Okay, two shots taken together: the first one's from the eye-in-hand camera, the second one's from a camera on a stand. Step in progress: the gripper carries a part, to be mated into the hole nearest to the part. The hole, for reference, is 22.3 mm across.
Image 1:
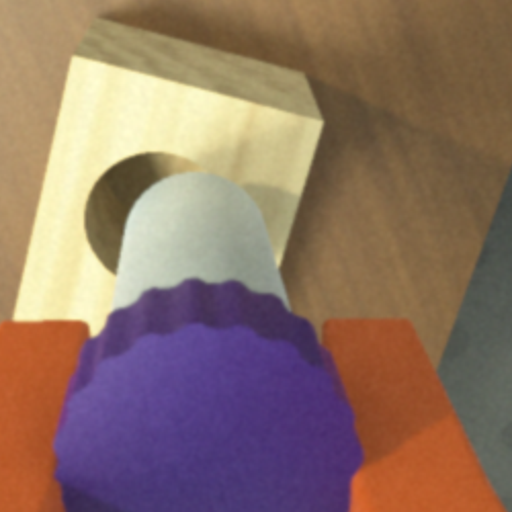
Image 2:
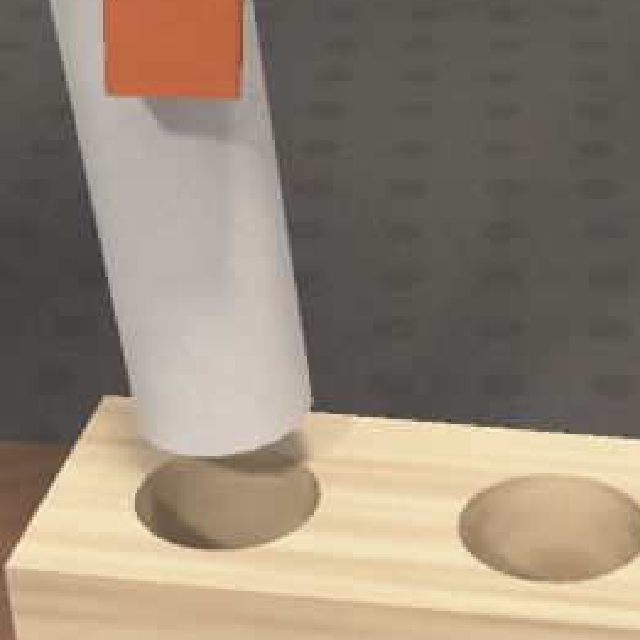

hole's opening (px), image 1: (156, 221)
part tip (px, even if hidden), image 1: (195, 240)
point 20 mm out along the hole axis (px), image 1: (150, 267)
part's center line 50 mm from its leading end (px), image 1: (202, 357)
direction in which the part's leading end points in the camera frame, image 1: [-0.04, -0.27, 0.96]
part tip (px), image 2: (226, 416)
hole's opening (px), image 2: (227, 496)
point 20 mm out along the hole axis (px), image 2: (215, 351)
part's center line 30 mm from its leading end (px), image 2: (185, 186)
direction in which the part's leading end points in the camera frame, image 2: [0.11, 0.82, 0.57]
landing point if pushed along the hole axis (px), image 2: (230, 468)
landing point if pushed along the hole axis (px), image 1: (196, 224)

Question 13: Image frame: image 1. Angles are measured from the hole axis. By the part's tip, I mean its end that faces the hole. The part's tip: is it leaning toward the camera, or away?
away

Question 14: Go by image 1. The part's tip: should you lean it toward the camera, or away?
toward

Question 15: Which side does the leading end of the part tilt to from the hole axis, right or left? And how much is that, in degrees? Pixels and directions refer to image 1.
left, 1°

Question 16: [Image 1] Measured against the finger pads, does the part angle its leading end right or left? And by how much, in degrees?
left, 1°

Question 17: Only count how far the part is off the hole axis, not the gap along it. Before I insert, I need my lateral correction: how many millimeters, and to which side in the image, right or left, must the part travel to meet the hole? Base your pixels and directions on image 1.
6.1 mm, left

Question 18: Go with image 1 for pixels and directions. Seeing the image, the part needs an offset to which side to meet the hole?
The left

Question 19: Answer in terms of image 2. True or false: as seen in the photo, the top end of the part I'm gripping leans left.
True

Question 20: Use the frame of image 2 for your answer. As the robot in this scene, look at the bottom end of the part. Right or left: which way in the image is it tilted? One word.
right
